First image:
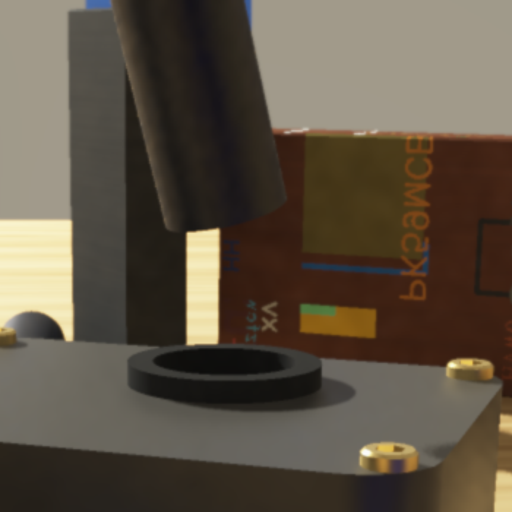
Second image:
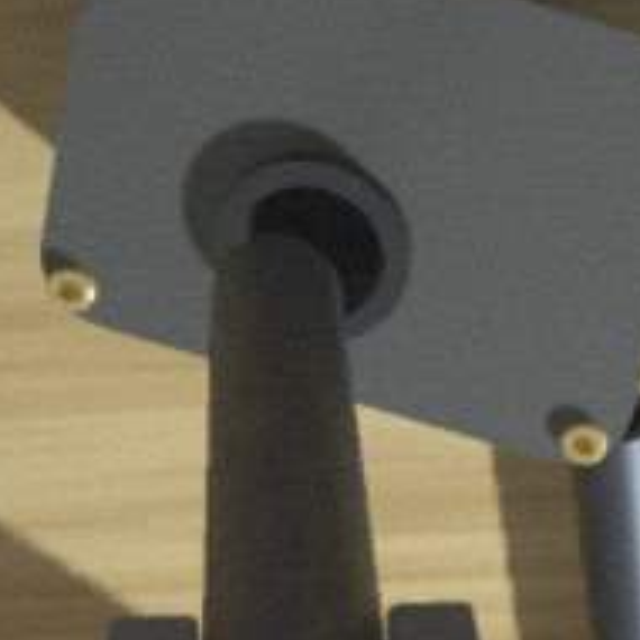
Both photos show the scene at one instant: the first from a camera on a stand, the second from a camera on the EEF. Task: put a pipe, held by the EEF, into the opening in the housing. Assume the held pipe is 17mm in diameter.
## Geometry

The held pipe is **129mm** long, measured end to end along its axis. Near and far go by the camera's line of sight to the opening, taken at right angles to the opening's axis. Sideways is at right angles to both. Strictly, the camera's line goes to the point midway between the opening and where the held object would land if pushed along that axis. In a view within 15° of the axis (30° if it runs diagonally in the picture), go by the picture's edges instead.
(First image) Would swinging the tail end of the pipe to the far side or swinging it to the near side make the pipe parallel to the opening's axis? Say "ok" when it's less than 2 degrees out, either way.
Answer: far side
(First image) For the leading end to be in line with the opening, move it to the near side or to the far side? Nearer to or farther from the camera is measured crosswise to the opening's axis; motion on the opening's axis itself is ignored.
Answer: far side
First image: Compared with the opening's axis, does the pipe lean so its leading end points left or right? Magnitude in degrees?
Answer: 14 degrees right
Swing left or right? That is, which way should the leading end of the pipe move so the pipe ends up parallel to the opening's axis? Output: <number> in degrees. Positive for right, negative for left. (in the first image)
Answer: -14
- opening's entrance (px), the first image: (224, 360)
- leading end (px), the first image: (226, 212)
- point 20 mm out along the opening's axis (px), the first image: (226, 219)
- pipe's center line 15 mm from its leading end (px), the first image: (201, 103)
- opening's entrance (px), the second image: (310, 254)
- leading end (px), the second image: (276, 296)
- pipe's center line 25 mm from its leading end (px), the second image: (279, 362)
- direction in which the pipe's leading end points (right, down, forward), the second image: [-0.14, -0.46, 0.88]
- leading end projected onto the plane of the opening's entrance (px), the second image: (308, 226)
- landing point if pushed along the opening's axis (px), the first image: (224, 366)
